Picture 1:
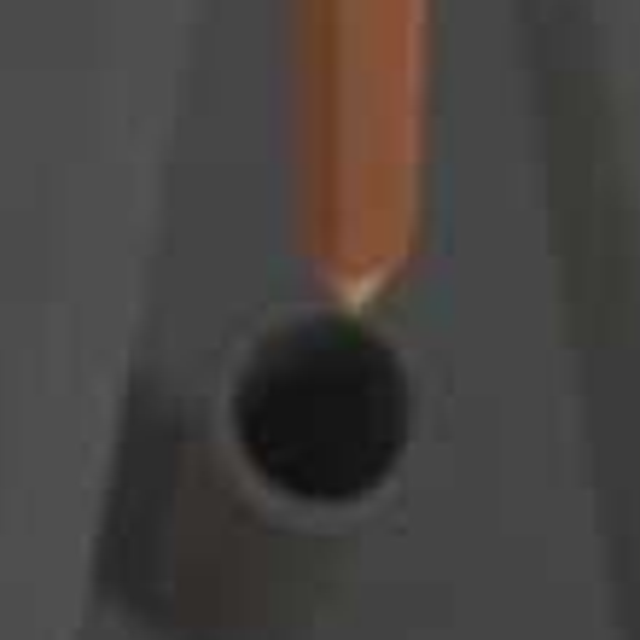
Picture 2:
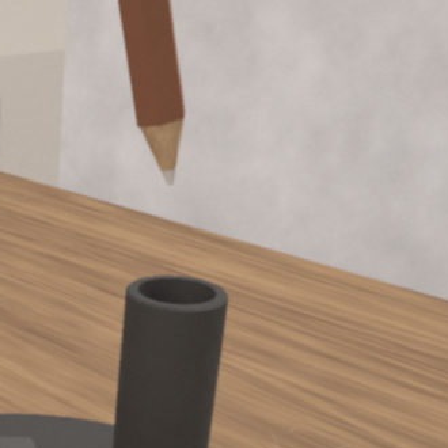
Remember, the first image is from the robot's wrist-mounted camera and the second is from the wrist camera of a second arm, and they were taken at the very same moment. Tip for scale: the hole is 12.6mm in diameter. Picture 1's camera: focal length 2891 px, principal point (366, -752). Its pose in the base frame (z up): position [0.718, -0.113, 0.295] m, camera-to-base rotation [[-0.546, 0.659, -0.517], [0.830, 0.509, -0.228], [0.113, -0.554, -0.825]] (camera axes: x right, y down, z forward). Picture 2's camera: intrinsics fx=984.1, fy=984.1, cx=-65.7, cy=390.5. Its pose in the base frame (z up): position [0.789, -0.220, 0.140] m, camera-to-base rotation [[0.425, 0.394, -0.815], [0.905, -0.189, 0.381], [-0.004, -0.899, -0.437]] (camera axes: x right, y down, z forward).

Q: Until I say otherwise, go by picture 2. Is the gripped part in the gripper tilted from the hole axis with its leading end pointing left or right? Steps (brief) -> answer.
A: Leading end at (170, 184)
20 mm back along its center line: (152, 54)
If it were straight, that would be at (184, 50)
The difference has a component of 31.8 px left
At about 6.9 px/mm, that's 31.8 / 6.9 = 4.6 mm
Its tail end leans asin(4.6 / 20) = 13° that way, so its leading end points right
Answer: Right
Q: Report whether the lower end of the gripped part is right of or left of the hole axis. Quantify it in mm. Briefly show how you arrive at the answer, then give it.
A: Leading end at (170, 184), hole at (176, 290)
Gap along the axis ≈ 17.0 mm
Pushed straight in, it lands at (160, 287)
Its miss has a component of 17.0 px left
Scale that way ≈ 6.27 px/mm
Offset = 17.0 / 6.27 = 2.7 mm
Answer: Left, 2.7 mm
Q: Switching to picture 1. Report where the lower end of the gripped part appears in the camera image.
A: (353, 302)
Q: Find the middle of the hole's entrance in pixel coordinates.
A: (323, 408)
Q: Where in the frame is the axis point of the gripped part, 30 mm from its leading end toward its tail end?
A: (355, 62)
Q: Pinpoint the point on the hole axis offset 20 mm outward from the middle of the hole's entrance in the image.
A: (355, 338)
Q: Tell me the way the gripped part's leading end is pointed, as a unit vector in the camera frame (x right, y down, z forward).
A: [-0.01, 0.72, 0.70]
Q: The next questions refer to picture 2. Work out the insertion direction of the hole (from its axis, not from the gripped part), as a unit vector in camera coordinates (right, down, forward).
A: [0.00, 0.90, 0.44]
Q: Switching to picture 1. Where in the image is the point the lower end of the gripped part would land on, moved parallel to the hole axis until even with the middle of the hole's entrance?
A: (326, 364)
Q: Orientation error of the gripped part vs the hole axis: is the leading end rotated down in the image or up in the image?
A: Down
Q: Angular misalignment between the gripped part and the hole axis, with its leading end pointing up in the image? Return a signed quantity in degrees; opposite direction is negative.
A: -12
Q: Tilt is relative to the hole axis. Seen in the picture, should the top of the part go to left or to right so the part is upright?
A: right
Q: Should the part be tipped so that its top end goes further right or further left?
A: right
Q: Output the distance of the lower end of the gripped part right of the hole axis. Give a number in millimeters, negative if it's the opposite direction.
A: 0.2
